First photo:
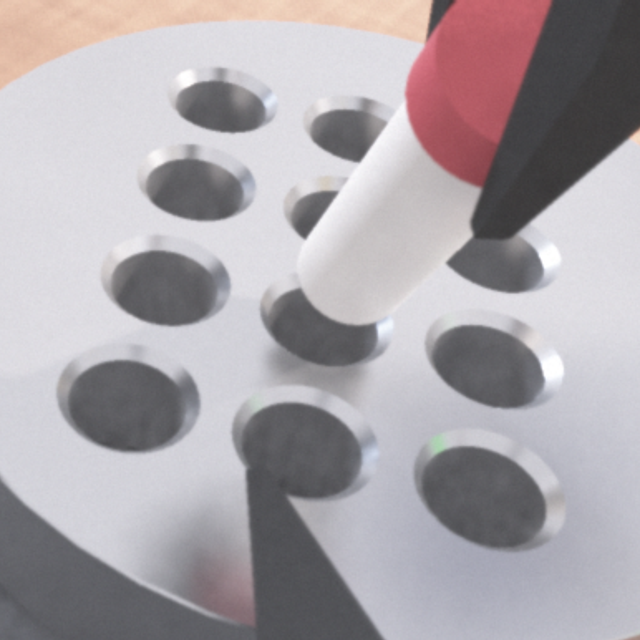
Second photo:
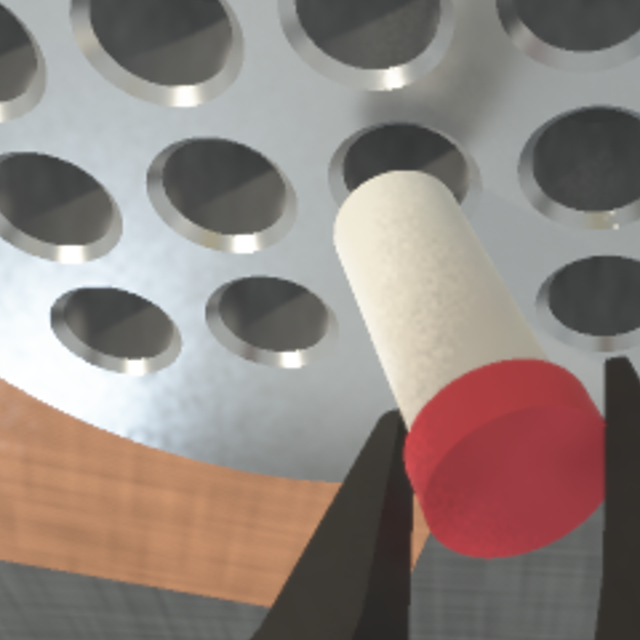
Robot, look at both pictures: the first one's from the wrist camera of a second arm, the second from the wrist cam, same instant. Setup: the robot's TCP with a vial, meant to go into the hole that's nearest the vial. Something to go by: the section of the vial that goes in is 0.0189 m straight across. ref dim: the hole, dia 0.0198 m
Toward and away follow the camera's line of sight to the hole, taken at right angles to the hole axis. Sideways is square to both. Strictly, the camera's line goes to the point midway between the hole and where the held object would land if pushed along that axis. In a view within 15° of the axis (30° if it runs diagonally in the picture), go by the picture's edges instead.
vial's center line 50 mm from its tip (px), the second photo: [504, 448]
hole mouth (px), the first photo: [326, 317]

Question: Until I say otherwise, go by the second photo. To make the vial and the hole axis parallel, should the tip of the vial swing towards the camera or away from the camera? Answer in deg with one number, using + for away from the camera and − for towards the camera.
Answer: -14

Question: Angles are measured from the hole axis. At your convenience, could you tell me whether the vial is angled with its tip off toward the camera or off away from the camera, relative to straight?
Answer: Away

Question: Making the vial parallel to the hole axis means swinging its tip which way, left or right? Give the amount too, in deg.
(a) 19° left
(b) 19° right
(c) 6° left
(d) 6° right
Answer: b
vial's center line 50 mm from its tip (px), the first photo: [503, 97]
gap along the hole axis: 10.3 mm
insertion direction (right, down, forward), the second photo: [0.06, -0.76, 0.64]
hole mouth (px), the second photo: [405, 184]
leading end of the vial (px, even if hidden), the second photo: [395, 224]
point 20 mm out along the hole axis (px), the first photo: [362, 228]
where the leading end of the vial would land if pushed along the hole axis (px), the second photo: [402, 179]
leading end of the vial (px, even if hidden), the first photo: [350, 274]
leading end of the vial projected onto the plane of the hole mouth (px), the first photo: [332, 317]

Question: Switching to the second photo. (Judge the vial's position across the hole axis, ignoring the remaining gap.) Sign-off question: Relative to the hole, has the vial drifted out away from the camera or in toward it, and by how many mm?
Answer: In toward the camera, 1.0 mm

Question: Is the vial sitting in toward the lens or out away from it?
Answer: in

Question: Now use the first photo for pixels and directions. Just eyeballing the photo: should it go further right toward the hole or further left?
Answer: It should go further left.

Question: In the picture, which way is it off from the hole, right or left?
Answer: right

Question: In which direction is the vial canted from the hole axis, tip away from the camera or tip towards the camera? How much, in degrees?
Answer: away, 21°
